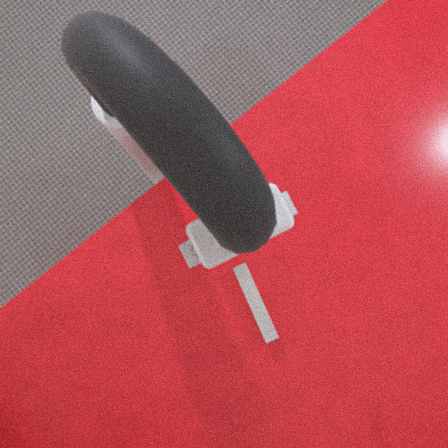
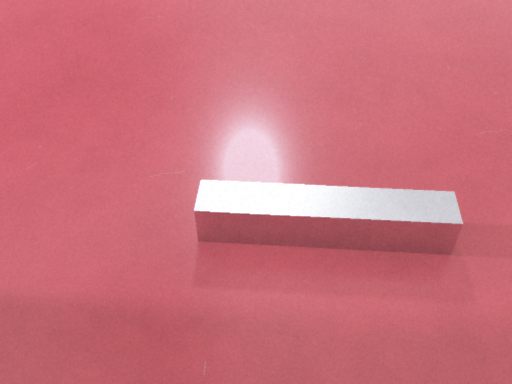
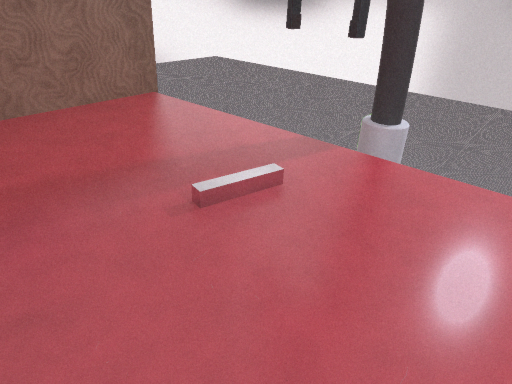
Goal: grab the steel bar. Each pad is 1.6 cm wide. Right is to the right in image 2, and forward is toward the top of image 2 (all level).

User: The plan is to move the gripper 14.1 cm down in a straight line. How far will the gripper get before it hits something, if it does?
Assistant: All the way
